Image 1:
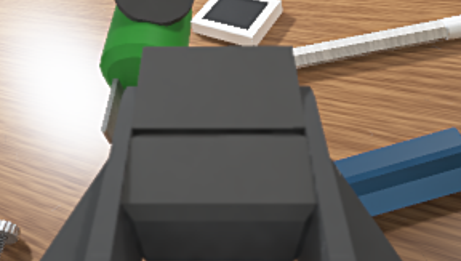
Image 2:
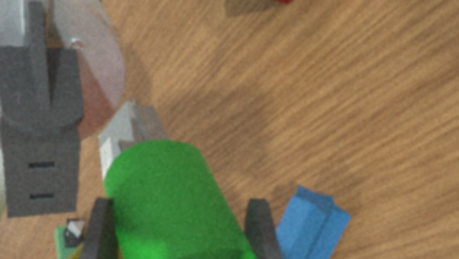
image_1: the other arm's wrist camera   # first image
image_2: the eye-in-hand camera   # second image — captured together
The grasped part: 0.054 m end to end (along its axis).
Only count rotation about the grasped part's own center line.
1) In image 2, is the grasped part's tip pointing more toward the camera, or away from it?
away
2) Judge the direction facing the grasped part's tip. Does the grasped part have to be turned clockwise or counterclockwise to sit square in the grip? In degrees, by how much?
clockwise, 23°
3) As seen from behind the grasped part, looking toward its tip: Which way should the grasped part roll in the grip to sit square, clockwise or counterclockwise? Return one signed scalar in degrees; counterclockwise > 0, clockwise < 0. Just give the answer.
23
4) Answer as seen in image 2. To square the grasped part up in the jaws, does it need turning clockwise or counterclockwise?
counterclockwise
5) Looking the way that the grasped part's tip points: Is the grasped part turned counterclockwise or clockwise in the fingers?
clockwise
